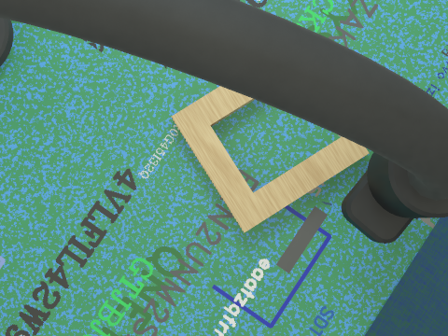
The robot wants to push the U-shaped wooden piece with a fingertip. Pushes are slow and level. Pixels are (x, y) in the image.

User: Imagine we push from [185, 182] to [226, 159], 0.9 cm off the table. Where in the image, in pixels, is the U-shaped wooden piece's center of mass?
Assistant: [258, 142]

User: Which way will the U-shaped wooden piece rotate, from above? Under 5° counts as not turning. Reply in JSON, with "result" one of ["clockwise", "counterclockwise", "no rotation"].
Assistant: {"result": "no rotation"}
